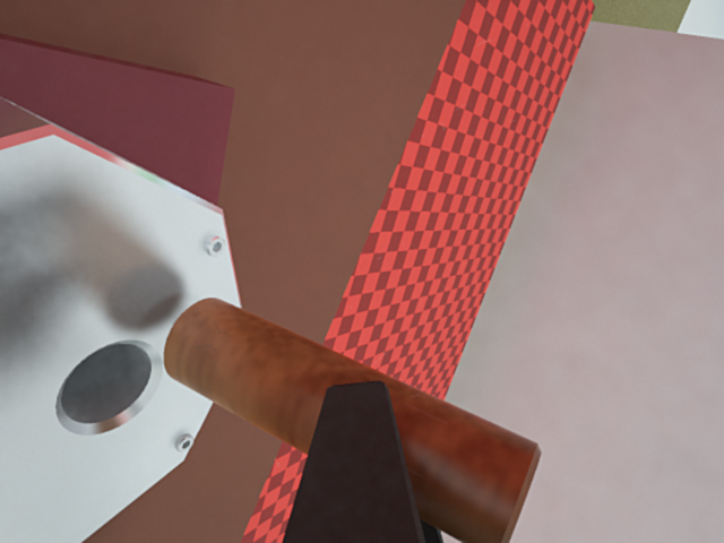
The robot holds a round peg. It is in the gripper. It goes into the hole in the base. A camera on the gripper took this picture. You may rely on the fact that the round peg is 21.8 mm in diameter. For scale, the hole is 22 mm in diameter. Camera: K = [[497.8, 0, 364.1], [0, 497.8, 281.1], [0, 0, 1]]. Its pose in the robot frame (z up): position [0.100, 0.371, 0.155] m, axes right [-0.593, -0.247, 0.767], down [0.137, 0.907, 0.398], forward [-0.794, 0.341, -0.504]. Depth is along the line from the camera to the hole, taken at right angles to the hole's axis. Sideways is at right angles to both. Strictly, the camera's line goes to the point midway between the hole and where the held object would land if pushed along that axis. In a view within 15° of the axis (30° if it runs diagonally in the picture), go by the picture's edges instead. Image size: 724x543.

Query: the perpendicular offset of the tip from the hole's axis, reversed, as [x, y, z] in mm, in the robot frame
[13.5, 16.0, 0.0]
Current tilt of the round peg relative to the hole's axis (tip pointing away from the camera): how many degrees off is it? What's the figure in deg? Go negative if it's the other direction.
-4
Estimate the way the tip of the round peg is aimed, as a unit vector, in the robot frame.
[0.16, 0.05, -0.99]
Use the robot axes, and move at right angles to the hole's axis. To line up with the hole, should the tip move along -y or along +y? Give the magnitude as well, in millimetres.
+y, 16.0 mm
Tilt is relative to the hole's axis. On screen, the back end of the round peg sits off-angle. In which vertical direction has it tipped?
Up
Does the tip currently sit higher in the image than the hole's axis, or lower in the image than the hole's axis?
Higher
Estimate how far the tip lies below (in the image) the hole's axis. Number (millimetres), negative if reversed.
-20.8
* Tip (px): (196, 337)
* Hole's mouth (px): (113, 387)
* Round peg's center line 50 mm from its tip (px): (375, 428)
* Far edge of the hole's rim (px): (138, 405)
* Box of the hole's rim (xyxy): [65, 347, 155, 428]
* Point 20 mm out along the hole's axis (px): (159, 433)
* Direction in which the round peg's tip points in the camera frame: [-0.86, -0.33, 0.39]
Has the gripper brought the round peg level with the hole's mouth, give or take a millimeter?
No
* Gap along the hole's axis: 10.6 mm
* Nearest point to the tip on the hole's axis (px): (137, 411)
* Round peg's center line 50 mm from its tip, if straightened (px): (351, 456)
